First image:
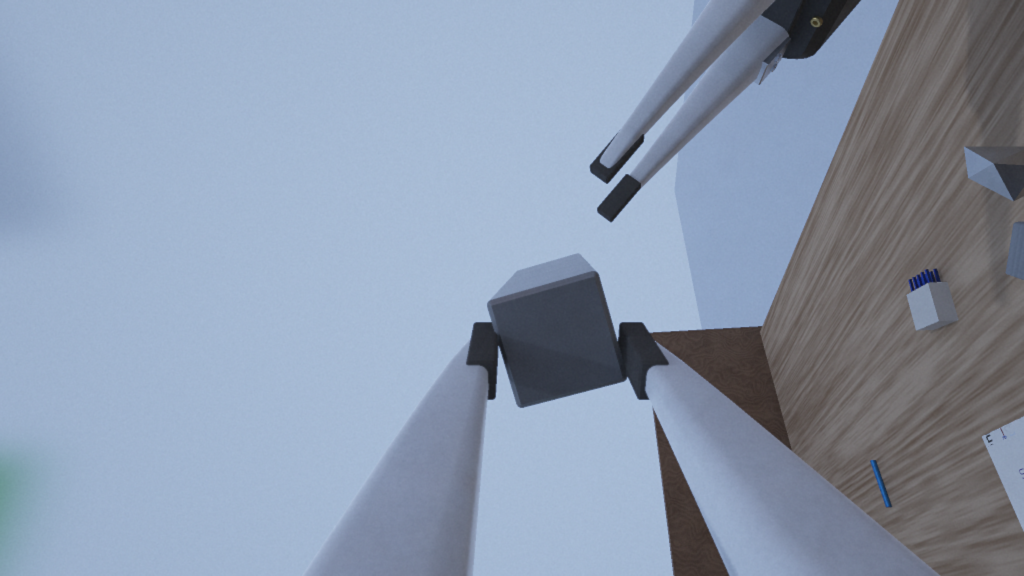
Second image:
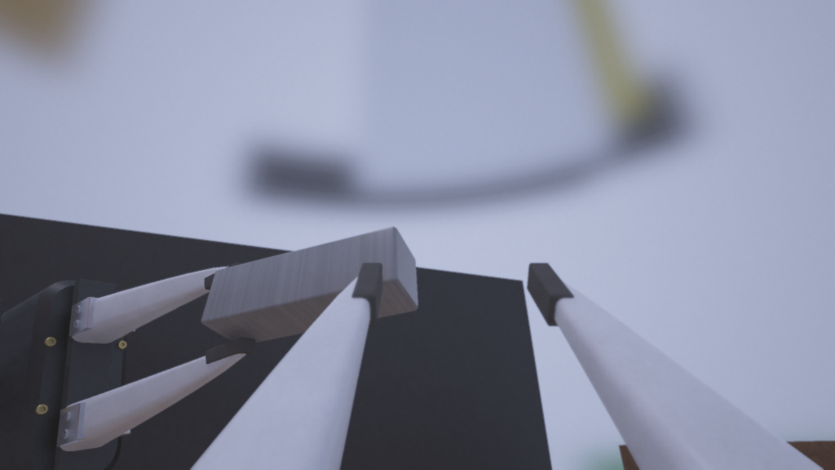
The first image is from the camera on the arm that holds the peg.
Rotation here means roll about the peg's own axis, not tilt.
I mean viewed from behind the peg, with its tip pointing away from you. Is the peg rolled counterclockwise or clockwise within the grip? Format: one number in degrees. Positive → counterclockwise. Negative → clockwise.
16.5
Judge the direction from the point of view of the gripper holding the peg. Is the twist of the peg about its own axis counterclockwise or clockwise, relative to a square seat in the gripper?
counterclockwise
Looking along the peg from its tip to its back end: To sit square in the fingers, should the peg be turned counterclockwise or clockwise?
counterclockwise
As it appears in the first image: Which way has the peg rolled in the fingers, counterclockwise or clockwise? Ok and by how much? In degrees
counterclockwise, 16.5°
